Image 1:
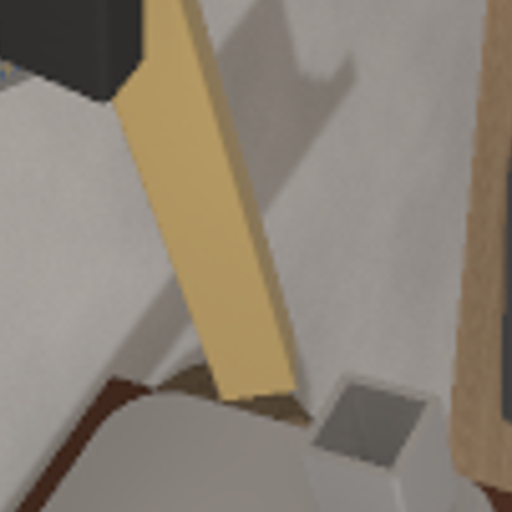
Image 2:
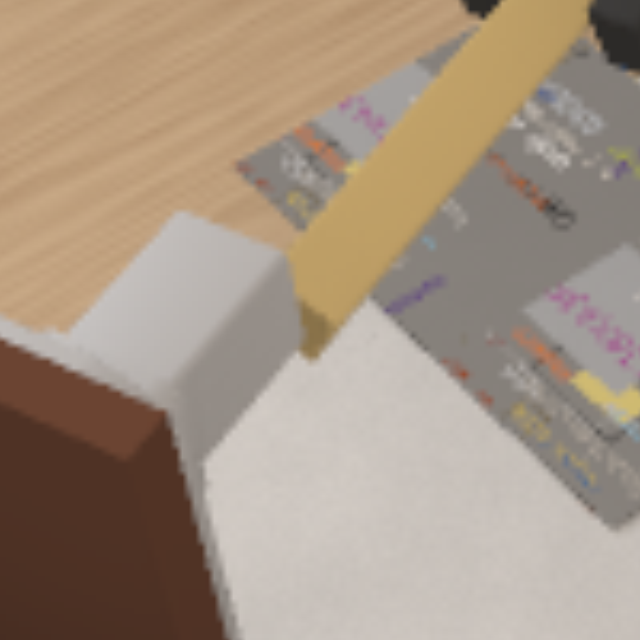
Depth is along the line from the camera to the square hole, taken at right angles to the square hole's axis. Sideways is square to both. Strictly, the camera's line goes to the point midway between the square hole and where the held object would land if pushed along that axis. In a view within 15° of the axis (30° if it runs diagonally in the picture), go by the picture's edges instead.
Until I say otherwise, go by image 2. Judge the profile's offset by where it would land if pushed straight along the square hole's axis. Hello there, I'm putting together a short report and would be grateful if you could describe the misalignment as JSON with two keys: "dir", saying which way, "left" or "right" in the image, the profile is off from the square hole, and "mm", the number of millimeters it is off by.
{"dir": "right", "mm": 7.0}
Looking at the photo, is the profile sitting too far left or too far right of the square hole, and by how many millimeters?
Too far right, 7.0 mm
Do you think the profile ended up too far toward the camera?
No
